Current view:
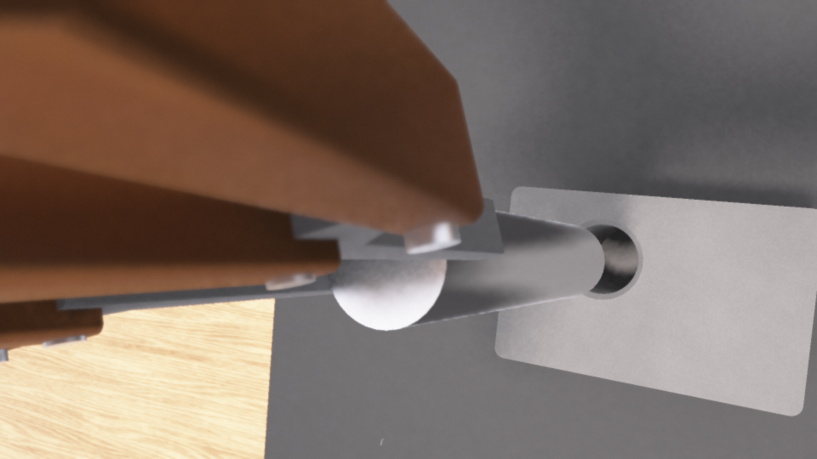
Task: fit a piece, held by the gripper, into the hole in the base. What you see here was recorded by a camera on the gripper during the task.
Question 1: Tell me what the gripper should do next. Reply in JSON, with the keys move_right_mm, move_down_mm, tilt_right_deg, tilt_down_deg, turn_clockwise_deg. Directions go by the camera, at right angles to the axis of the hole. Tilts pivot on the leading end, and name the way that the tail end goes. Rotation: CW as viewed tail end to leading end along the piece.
{"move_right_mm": 1.1, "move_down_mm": -0.3, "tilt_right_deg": 0, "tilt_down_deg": 0, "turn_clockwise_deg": 0}

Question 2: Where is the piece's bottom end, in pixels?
(567, 260)

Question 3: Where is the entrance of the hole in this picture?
(601, 259)

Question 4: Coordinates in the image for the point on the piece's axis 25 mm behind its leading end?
(543, 260)

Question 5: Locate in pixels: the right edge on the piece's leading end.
(604, 260)

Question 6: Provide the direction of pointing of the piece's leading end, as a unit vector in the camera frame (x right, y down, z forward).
[0.47, 0.04, 0.88]

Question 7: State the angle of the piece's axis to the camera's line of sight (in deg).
15

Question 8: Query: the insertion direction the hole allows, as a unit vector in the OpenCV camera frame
[0.47, 0.03, 0.88]

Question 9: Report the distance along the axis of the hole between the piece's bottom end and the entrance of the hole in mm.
Can't tell exactly when looking along the axis: about 22 to 49 mm. A side view would help.

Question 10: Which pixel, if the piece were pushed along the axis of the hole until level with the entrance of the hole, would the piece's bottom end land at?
(598, 259)

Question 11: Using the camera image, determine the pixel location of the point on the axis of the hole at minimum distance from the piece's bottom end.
(570, 259)

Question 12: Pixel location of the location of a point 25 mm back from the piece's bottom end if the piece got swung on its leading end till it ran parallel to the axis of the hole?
(543, 261)
